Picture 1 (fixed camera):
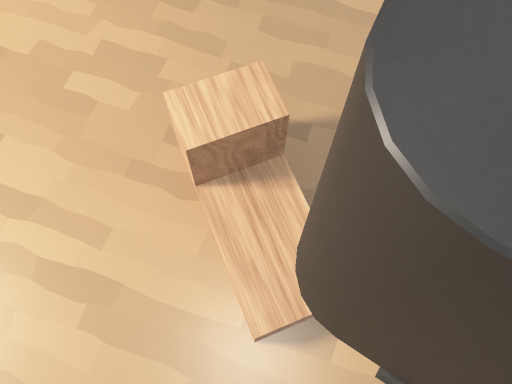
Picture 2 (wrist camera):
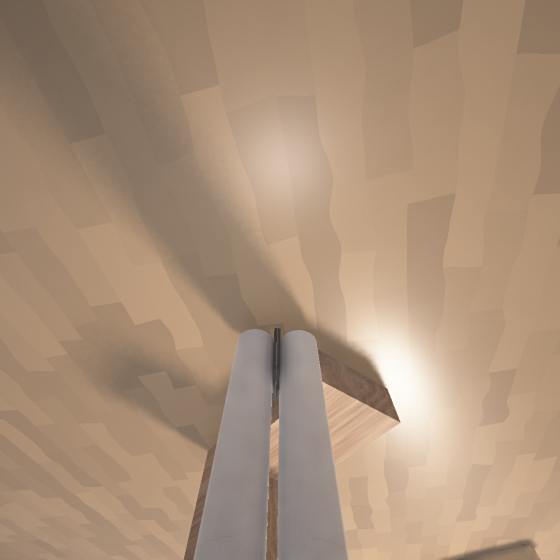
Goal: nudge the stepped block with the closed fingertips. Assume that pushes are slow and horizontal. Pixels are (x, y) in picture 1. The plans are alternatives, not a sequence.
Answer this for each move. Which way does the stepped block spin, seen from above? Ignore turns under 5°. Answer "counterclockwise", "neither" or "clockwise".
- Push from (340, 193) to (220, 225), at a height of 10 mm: clockwise
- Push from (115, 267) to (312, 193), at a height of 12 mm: counterclockwise
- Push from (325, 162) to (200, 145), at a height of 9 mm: counterclockwise
